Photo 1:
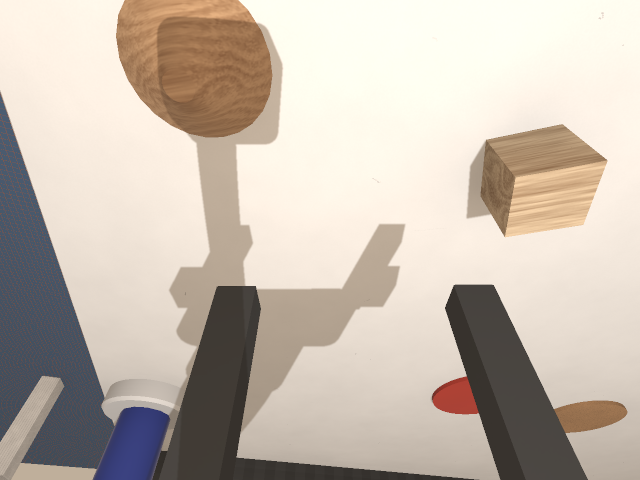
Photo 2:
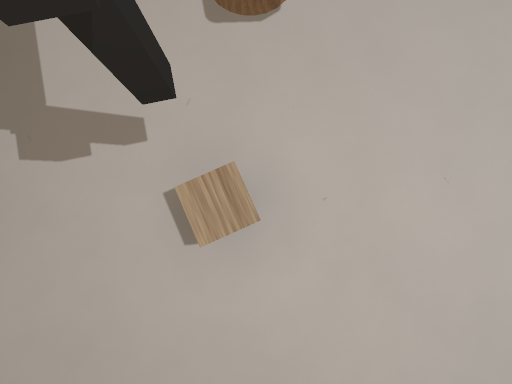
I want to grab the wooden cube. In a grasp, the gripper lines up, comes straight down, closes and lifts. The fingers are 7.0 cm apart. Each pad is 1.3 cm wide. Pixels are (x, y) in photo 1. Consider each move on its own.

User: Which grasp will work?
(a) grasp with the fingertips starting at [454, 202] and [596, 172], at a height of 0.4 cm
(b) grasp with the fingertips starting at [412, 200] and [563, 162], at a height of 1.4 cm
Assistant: (a)
